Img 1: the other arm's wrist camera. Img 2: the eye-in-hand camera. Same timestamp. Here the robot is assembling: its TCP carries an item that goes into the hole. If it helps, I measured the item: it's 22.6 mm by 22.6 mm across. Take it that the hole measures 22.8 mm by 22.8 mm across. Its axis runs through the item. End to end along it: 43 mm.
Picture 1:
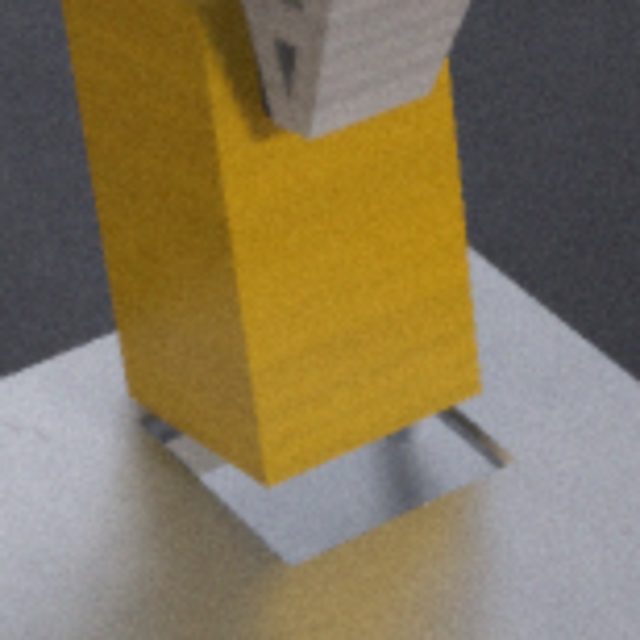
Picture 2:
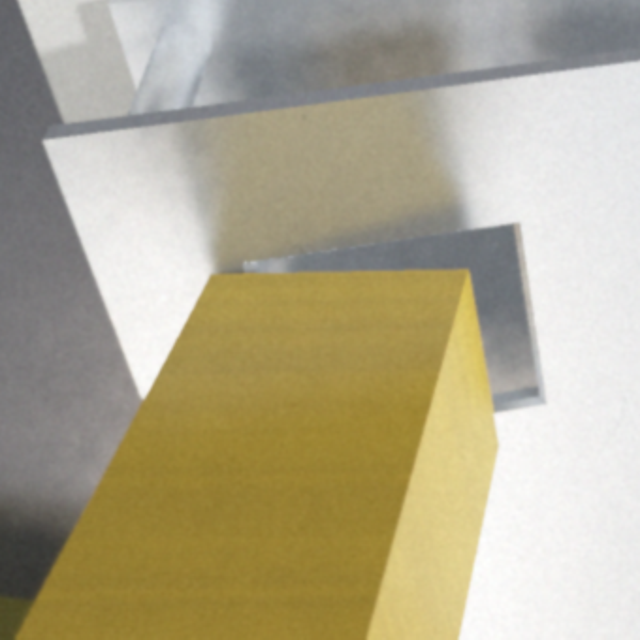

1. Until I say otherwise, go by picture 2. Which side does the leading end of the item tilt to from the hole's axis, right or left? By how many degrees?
Right, 11°
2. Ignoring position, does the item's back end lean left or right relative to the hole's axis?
Left
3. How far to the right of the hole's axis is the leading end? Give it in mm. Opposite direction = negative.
-3.7
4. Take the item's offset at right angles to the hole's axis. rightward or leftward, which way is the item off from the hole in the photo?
leftward
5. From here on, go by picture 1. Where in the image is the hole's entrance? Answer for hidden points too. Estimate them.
[325, 439]
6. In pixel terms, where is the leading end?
[303, 394]
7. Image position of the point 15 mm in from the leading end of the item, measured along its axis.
[282, 241]
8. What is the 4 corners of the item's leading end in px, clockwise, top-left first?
[128, 396], [336, 309], [481, 392], [267, 488]
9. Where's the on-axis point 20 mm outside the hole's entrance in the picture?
[323, 253]
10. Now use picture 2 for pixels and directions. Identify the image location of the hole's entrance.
[405, 338]
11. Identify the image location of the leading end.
[362, 364]
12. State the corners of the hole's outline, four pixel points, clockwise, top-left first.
[251, 267], [514, 228], [540, 401], [304, 442]
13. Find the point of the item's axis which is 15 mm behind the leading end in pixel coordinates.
[311, 508]
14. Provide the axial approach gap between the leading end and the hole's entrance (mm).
2.5 mm
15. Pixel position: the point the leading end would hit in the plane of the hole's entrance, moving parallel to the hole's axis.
[363, 343]
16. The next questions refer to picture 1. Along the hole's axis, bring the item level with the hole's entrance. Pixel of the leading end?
[303, 416]
